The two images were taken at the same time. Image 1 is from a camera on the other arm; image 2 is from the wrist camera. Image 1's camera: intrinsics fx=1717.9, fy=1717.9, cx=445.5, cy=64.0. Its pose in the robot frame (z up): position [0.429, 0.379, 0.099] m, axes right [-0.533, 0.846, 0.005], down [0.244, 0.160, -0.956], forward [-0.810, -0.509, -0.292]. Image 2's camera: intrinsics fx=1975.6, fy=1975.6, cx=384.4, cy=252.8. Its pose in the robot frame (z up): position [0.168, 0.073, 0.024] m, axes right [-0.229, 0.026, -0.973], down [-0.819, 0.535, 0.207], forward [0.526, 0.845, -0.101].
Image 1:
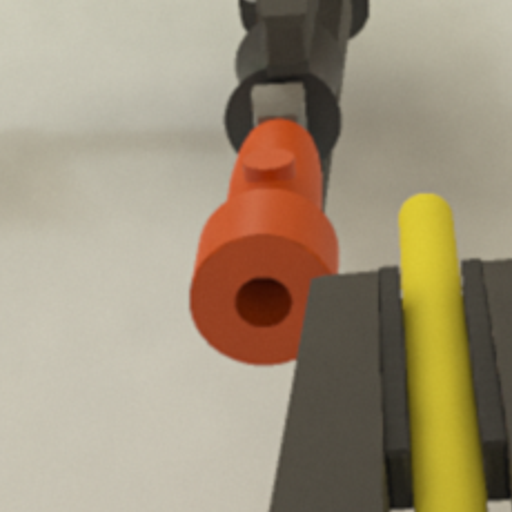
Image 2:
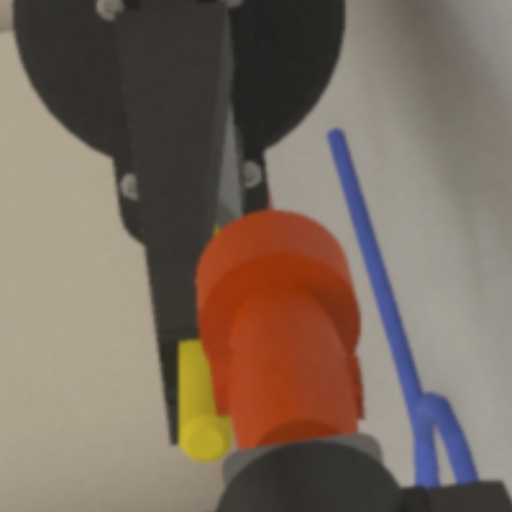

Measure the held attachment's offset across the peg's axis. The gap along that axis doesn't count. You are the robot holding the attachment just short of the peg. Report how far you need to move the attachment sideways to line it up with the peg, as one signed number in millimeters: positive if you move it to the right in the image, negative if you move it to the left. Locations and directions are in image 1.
+19 mm
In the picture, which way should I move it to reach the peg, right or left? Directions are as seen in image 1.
right
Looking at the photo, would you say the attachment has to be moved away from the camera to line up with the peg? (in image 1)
No
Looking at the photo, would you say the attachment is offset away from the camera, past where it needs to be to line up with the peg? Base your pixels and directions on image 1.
Yes
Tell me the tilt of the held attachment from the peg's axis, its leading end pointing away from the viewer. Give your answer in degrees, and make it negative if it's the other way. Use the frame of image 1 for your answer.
-1
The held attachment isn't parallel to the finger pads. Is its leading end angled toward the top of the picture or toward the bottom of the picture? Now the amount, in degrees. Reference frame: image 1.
Up, 1 degree
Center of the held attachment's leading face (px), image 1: [263, 302]
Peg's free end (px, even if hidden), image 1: [425, 213]
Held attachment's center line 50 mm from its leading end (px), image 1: [281, 135]
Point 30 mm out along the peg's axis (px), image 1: [416, 111]
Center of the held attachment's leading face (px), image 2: [273, 280]
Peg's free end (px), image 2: [206, 443]
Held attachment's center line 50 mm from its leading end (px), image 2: [307, 498]
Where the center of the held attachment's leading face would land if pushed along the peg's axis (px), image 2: [273, 279]
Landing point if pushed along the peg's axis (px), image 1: [263, 303]
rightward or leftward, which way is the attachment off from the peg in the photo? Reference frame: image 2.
rightward
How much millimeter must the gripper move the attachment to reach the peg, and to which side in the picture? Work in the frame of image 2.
9 mm to the left
